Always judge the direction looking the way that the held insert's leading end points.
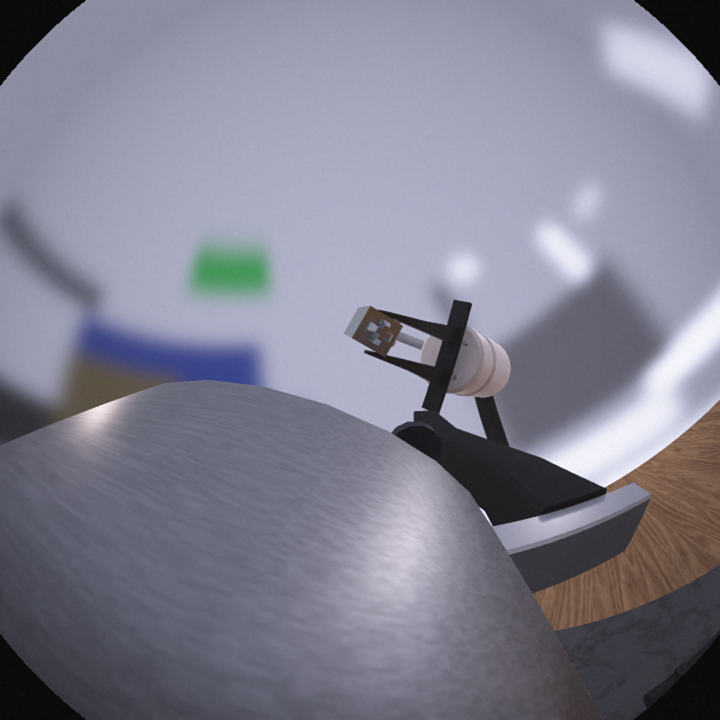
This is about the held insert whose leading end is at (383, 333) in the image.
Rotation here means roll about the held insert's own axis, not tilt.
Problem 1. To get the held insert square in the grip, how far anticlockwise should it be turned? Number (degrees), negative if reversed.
-14

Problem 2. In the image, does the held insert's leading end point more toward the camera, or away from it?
toward

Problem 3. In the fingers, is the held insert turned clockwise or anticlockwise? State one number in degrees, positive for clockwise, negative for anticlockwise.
-14
